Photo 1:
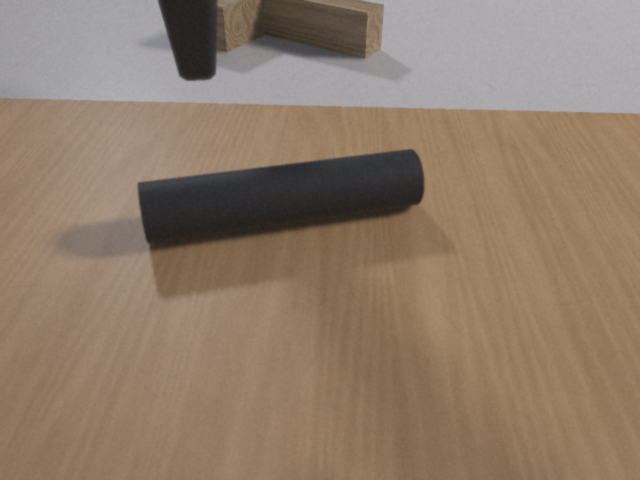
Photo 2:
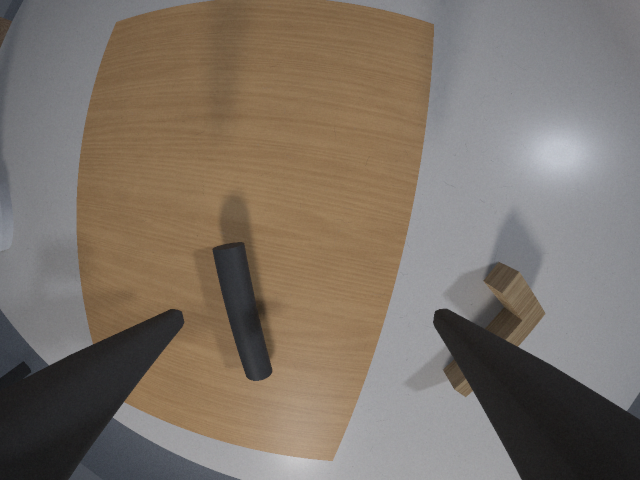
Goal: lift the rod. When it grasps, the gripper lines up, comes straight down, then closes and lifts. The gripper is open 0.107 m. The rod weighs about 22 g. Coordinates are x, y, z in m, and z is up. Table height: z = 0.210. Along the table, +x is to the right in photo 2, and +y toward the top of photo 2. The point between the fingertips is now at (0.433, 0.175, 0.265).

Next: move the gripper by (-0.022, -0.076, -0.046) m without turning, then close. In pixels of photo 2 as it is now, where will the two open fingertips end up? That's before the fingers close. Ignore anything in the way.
(209, 376) and (358, 383)

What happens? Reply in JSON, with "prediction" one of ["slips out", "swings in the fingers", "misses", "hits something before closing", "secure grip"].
{"prediction": "misses"}

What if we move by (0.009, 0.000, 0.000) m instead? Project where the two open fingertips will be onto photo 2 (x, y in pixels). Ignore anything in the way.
(200, 319) and (452, 315)
